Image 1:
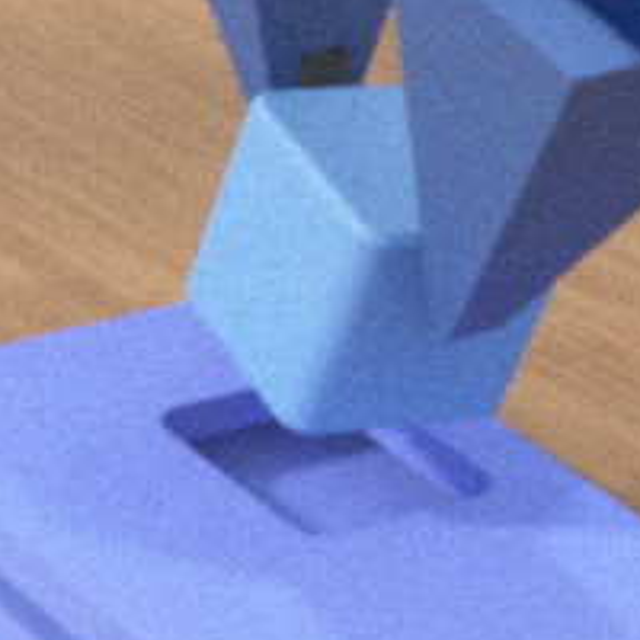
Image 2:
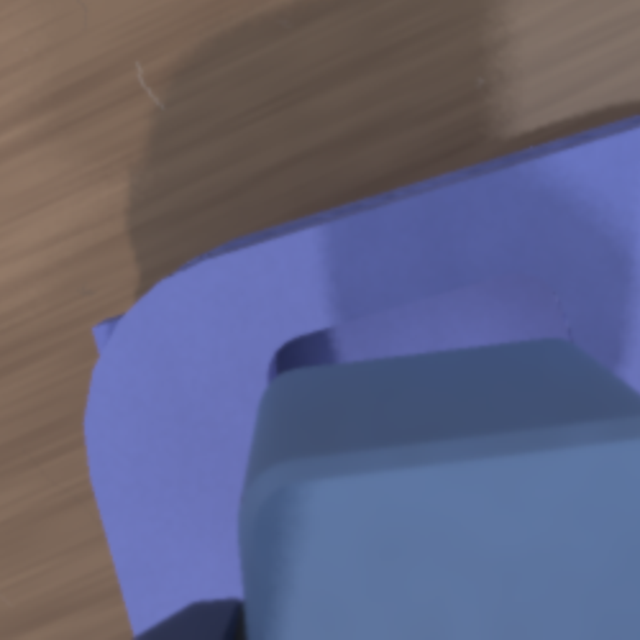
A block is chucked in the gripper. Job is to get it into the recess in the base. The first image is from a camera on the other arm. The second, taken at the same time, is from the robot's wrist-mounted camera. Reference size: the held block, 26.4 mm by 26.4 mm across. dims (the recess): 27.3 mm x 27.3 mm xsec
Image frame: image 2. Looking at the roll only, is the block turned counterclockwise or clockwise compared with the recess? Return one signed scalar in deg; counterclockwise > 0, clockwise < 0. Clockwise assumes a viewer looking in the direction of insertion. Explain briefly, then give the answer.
Across its leading end, its midline runs from (284, 546) to (599, 505)
Matched to the recess, that would run from (290, 577) to (592, 475)
So it's rolled about 11° clockwise
So: -11
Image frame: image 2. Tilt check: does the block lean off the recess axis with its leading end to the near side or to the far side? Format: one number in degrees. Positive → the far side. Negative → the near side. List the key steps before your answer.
Leading end at (442, 525)
10 mm back along its center line: (462, 582)
If it were straight, that would be at (444, 589)
The difference has a component of 7.0 px to the near side
At about 15.41 px/mm, that's 7.0 / 15.41 = 0.5 mm
Its rear end leans asin(0.5 / 10) = 3° that way, so its leading end points to the far side
So: 3
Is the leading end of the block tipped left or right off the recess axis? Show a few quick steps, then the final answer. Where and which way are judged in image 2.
Leading end at (442, 525)
10 mm back along its center line: (462, 582)
If it were straight, that would be at (444, 589)
The difference has a component of 18.6 px right
At about 14.99 px/mm, that's 18.6 / 14.99 = 1.2 mm
Its rear end leans asin(1.2 / 10) = 7° that way, so its leading end points left
So: Left
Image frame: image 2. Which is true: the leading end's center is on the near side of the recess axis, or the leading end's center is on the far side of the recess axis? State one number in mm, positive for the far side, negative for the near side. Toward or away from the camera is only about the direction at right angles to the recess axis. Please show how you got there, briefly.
Image 2: leading end at (442, 525), recess at (447, 456)
Image 1: leading end at (338, 354), recess at (325, 450)
Let g be the gap along the axis, d the offset away from image 2's camera, and s the offset to the right in image 2
s ≈ -0.5 mm
In image 2 it looks 4.9 mm out along the axis: 0.33 g + 0.94 d + 0.01 s = 4.9
In image 1 it looks 9.9 mm out along the axis: 0.87 g - 0.26 d - 0.41 s = 9.9
Solving: g = 11.5 mm, d = 1.2 mm
So: 1.2
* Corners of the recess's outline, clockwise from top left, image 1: (145, 414), (337, 365), (508, 487), (312, 543)
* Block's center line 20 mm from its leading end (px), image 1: (403, 191)
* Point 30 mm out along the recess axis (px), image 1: (394, 194)
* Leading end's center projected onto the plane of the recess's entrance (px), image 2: (441, 470)
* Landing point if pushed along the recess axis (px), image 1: (313, 448)
